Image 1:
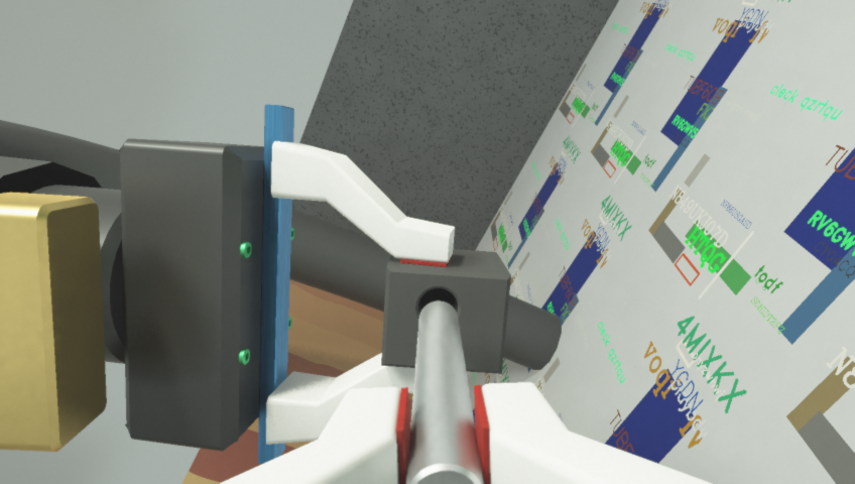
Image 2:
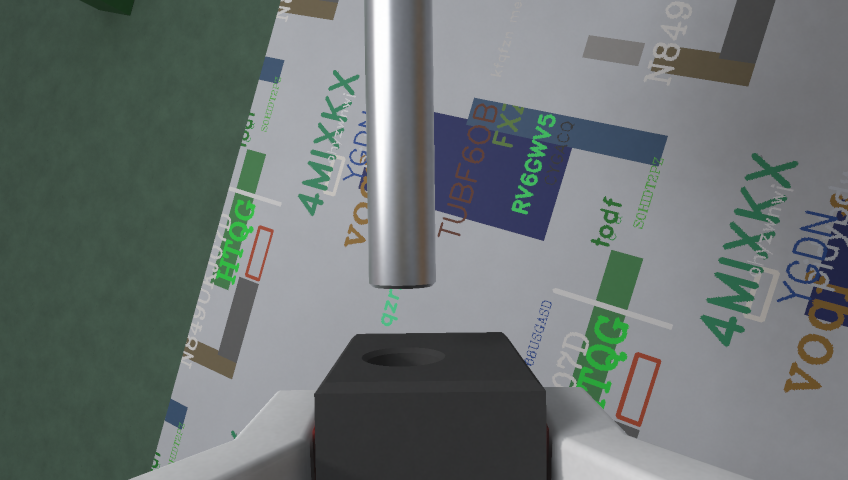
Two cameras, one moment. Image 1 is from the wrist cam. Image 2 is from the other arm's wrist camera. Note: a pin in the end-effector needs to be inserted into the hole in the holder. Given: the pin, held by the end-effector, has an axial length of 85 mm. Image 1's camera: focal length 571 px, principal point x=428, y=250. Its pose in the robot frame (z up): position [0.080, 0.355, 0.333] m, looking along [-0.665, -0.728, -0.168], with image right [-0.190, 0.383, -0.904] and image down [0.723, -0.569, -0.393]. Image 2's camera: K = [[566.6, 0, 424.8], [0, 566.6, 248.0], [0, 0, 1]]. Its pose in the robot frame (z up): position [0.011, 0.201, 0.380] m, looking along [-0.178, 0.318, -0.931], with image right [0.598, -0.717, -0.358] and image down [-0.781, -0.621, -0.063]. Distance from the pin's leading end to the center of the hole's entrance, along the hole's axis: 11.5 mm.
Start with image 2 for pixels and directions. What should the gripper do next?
It's lined up and straight, so guide it straight in.
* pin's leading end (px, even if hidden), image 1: x=438, y=319
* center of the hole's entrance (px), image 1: x=438, y=308
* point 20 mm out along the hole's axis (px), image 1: x=438, y=328
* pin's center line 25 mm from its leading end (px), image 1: x=439, y=350
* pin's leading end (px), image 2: x=402, y=285
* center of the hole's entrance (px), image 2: x=403, y=356
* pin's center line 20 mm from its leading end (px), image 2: x=400, y=161
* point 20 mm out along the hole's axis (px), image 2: x=401, y=233
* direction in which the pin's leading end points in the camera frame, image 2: [0.01, 1.00, 0.04]
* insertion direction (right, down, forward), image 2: [0.01, 1.00, 0.04]
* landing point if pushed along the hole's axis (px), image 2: x=403, y=356
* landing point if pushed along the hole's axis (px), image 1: x=438, y=308
